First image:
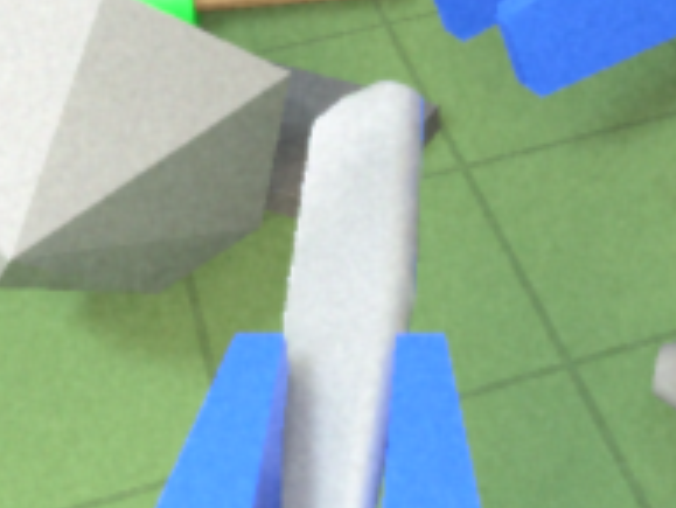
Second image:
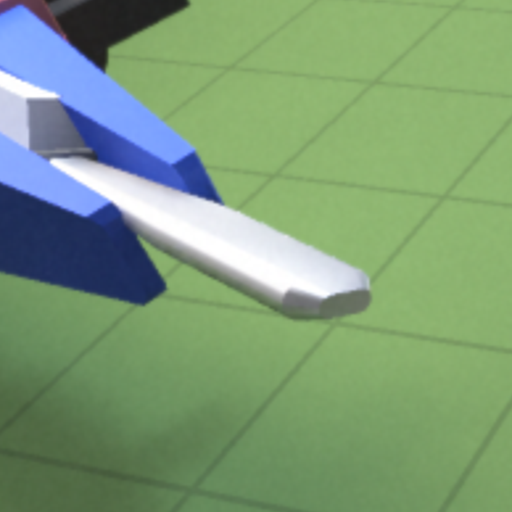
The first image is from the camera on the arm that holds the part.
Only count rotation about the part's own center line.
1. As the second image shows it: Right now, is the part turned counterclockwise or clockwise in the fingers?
Clockwise

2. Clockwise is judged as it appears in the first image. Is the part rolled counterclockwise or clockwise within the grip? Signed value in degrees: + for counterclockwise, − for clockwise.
28
